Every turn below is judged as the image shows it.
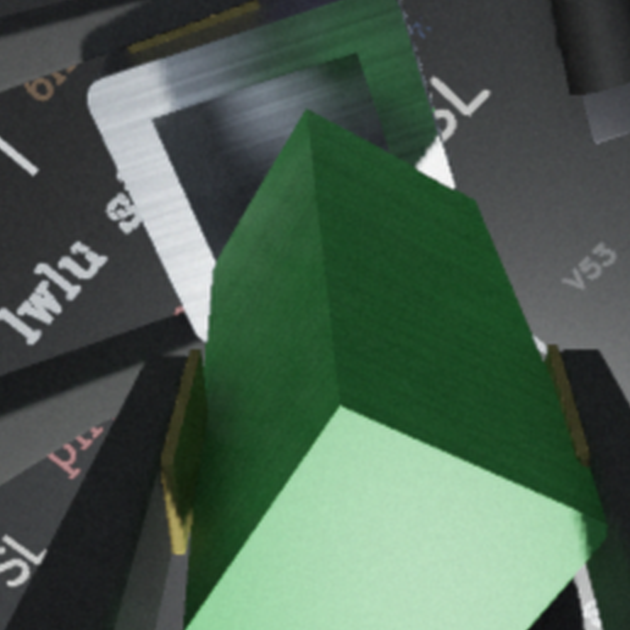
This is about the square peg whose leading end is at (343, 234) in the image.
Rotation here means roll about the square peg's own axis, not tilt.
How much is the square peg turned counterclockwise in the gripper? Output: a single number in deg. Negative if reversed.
-31.9
